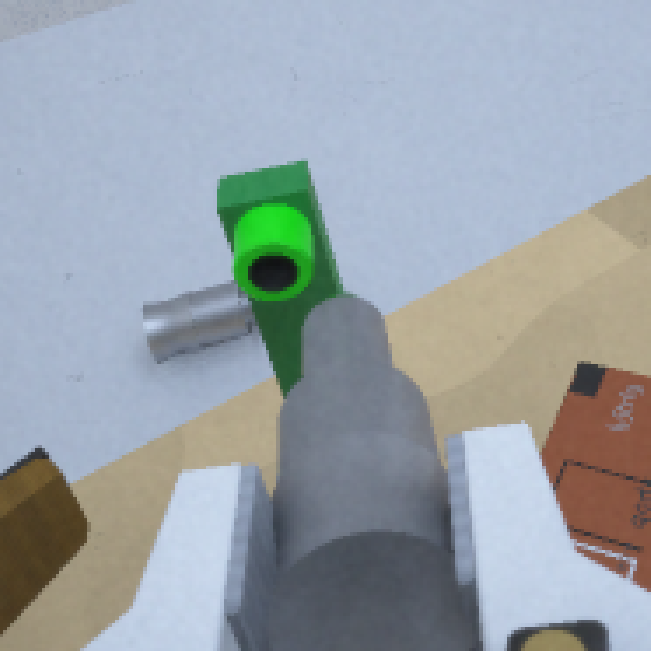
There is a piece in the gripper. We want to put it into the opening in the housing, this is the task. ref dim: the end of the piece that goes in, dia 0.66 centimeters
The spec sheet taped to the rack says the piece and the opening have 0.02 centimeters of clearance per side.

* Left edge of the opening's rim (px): (247, 274)

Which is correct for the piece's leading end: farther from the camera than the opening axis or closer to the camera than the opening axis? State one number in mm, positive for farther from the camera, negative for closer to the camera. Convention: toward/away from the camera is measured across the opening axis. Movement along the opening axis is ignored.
-2.0

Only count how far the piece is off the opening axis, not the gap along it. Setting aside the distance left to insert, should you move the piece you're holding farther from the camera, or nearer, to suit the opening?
Farther
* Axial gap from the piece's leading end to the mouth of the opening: 10.4 mm
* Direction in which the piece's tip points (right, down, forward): [-0.08, -0.30, 0.95]
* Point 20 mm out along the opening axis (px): (273, 382)

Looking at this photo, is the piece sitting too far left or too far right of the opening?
It's sitting too far right.

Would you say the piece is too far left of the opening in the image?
No
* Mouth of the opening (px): (273, 272)

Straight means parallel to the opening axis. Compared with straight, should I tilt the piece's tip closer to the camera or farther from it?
Closer to the camera.
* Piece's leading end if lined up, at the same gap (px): (273, 326)
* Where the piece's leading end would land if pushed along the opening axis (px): (338, 258)
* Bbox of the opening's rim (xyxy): [248, 253, 299, 292]
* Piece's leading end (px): (342, 311)
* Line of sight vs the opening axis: 41°
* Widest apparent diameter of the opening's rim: 51 px
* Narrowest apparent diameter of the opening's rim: 39 px
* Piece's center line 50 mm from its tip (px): (372, 601)
